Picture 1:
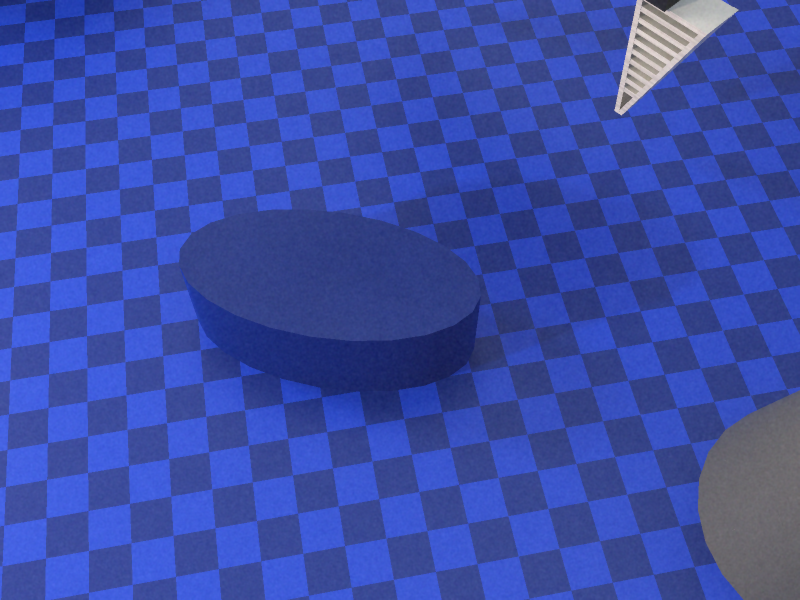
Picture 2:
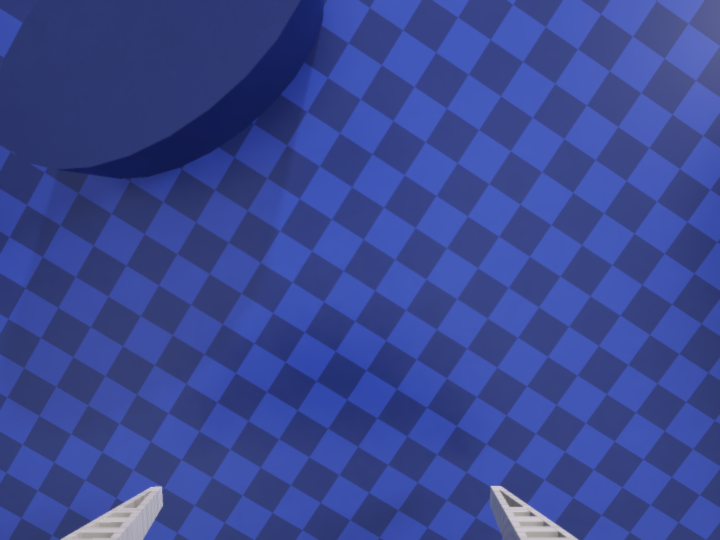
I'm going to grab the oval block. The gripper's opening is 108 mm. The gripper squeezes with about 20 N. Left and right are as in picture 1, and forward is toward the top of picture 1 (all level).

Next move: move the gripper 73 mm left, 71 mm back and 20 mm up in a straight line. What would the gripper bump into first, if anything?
Nothing
